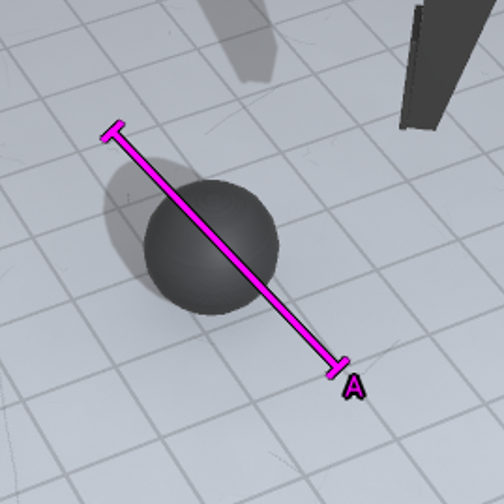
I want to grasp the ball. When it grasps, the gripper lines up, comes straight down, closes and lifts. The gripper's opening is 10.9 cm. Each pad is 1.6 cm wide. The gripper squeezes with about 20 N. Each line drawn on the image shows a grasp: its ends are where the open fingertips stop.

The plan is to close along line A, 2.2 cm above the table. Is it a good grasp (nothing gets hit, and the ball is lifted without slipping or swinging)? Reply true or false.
true
